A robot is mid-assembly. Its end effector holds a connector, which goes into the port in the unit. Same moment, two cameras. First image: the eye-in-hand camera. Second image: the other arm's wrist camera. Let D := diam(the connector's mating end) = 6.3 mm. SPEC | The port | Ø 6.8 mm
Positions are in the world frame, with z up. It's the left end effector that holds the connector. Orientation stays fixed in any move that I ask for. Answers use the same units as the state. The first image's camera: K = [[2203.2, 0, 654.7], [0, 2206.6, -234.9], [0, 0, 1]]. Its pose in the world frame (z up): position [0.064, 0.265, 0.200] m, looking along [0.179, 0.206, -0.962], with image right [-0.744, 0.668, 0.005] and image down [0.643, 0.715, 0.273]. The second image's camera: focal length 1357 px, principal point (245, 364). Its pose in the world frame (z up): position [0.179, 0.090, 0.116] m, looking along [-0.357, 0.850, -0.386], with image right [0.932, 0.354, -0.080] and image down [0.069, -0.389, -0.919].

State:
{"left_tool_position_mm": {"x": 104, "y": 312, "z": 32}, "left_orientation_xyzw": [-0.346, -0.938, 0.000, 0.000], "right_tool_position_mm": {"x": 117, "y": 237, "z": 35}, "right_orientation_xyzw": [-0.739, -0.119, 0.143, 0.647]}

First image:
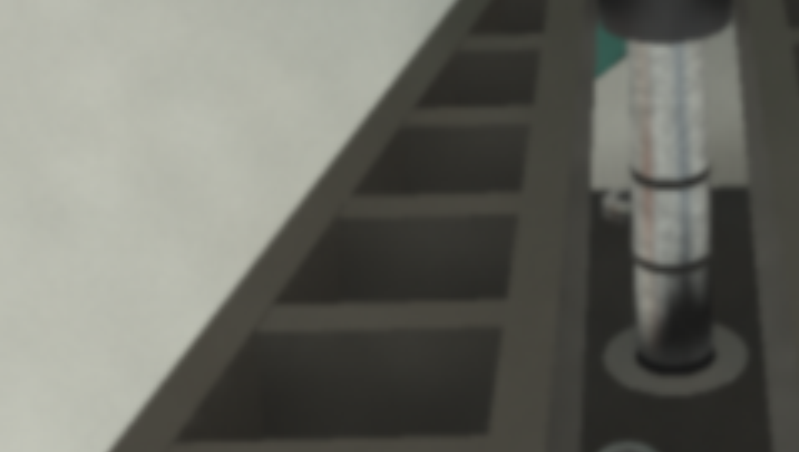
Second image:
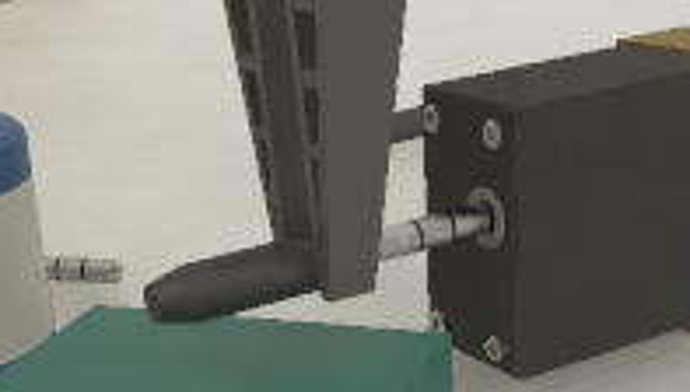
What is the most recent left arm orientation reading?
[-0.346, -0.938, 0.000, 0.000]
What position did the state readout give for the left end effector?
{"x": 104, "y": 312, "z": 32}
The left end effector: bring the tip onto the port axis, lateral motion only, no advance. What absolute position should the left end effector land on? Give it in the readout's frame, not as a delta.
{"x": 104, "y": 312, "z": 32}
